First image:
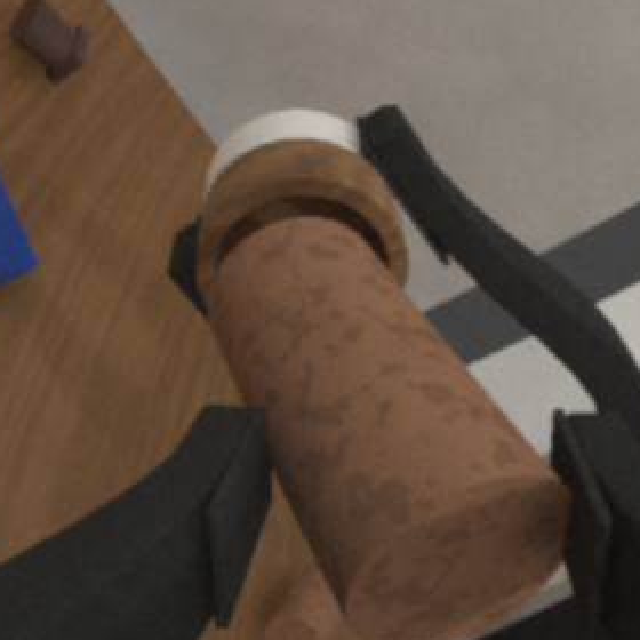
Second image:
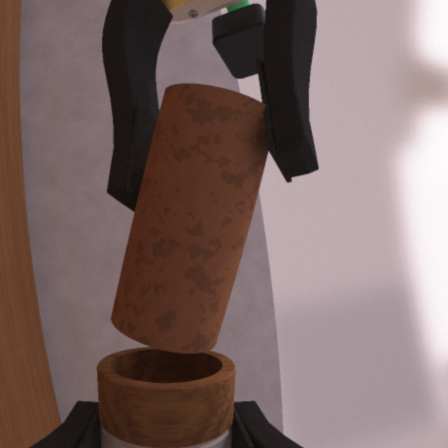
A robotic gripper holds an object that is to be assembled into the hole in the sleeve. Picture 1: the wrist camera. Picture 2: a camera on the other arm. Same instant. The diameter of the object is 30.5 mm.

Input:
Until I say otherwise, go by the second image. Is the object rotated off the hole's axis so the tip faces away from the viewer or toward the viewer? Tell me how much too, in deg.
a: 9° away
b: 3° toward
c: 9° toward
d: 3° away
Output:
a

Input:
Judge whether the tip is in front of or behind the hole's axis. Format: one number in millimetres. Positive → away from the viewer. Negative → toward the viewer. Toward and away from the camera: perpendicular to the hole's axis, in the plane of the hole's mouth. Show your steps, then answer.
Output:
The second image: tip at [164, 328], hole at [166, 363]
The first image: tip at [294, 296], hole at [302, 272]
Let g be the gap along the axis, d the offset away from the second image's camera, and s the offset to the right in the second image
s ≈ -0.6 mm
In the second image it looks 9.9 mm out along the axis: 0.95 g + 0.3 d = 9.9
In the first image it looks 4.0 mm out along the axis: 0.54 g - 0.72 d - 0.43 s = 4.0
Solving: g = 9.8 mm, d = 2.1 mm
Answer: 2.1

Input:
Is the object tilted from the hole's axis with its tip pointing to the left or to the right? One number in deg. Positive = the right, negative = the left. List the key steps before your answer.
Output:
Tip at [164, 328]
50 mm back along its center line: [208, 151]
If it were straight, that would be at [164, 150]
The difference has a component of 43.3 px to the right
At about 3.66 px/mm, that's 43.3 / 3.66 = 11.8 mm
Its back end leans asin(11.8 / 50) = 14° that way, so its tip points to the left
Answer: -14
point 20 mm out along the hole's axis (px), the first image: [307, 338]
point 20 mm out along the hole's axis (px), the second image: [166, 293]
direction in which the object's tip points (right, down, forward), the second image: [-0.24, 0.96, 0.18]
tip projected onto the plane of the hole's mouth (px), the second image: [164, 361]
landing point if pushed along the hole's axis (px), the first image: [293, 266]

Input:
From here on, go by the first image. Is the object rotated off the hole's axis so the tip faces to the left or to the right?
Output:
left

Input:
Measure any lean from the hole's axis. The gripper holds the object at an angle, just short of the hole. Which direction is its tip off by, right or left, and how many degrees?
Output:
Left, 16 degrees
